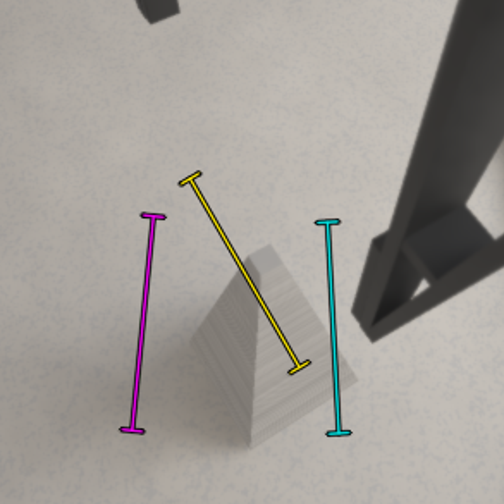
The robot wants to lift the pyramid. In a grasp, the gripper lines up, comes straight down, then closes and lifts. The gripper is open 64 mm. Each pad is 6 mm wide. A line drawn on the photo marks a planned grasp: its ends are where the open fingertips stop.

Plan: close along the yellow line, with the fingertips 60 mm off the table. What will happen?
It's held firmly, and lifts cleanly.
